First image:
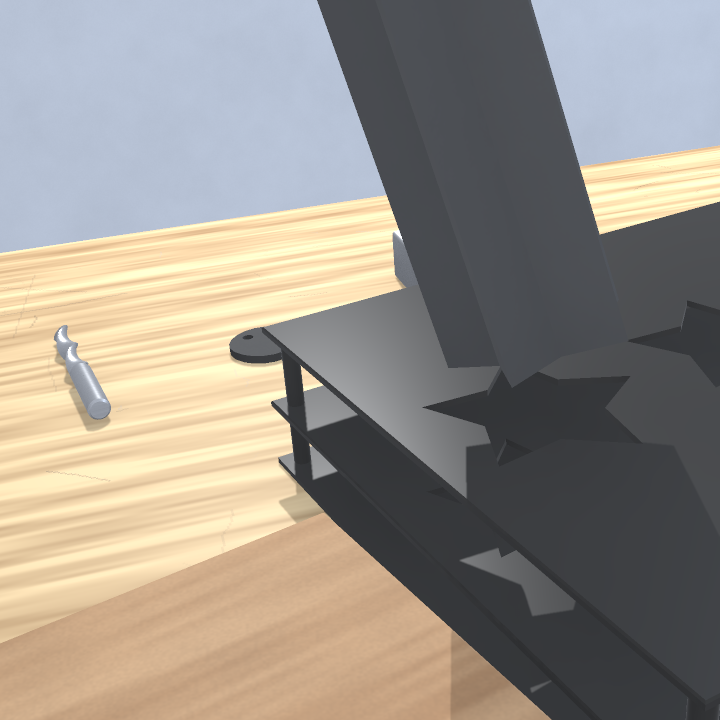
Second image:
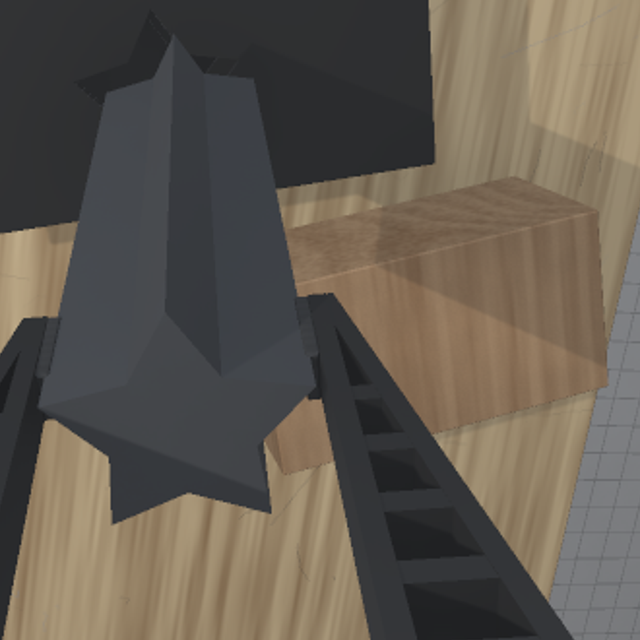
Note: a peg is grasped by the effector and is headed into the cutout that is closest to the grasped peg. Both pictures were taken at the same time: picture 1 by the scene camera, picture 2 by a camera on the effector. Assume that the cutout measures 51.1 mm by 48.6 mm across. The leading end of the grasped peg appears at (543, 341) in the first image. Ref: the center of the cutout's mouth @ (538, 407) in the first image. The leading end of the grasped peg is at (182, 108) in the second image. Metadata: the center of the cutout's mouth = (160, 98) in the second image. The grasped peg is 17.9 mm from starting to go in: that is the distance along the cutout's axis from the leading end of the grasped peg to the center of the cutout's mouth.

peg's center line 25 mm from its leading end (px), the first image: (509, 236)
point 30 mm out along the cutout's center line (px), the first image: (538, 285)
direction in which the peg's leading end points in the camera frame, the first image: [0.34, 0.89, 0.31]
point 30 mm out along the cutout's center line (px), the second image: (180, 113)
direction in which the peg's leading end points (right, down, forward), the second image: [0.01, -0.42, 0.91]
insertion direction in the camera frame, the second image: [-0.19, -0.22, 0.96]
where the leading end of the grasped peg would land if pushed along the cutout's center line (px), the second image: (170, 99)
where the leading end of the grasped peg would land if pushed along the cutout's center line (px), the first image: (543, 413)
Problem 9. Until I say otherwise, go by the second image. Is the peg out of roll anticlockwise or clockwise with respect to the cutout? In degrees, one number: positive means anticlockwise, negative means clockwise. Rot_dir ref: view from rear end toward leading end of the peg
1
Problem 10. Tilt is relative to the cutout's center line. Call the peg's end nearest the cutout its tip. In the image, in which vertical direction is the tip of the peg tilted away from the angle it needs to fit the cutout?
Up
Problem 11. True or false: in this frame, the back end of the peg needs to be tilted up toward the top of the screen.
True
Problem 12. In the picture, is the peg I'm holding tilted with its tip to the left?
No
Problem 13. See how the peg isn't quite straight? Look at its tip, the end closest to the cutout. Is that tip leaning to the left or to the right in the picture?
Right
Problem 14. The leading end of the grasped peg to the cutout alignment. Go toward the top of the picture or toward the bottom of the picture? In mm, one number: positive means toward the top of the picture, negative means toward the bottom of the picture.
0.5
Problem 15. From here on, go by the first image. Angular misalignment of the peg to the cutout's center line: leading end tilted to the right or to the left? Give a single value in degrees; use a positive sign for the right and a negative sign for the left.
16
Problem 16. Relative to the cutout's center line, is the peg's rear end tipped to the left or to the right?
left
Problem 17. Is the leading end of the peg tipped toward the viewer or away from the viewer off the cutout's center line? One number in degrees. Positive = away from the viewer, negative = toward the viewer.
-4
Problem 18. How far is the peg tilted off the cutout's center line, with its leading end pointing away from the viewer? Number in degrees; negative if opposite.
-4
